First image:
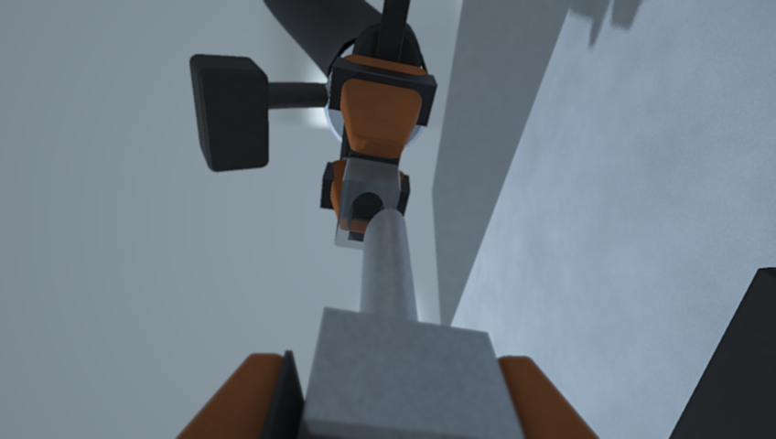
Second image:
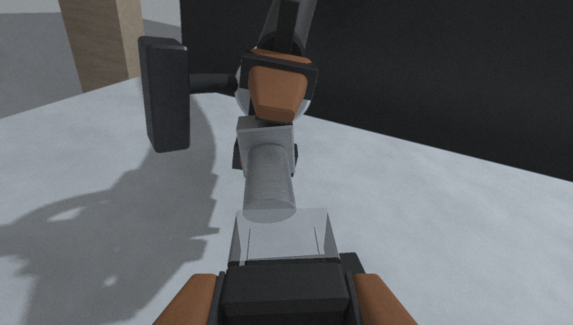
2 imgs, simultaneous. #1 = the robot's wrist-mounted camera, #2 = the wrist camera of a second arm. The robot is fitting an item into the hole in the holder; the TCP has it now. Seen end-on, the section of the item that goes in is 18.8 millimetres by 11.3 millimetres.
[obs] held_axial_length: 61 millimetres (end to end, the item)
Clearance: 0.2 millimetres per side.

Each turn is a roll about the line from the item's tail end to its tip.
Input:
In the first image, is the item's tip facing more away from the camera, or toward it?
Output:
Away
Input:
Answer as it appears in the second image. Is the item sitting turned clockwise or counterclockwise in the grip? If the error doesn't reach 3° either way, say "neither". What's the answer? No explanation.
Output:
Counterclockwise
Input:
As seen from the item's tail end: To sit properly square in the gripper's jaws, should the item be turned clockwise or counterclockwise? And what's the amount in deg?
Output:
Counterclockwise, 14°
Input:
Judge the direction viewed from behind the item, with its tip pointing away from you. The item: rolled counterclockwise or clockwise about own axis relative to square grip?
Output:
Clockwise
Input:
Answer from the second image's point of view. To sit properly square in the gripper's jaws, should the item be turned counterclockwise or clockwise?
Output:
Clockwise
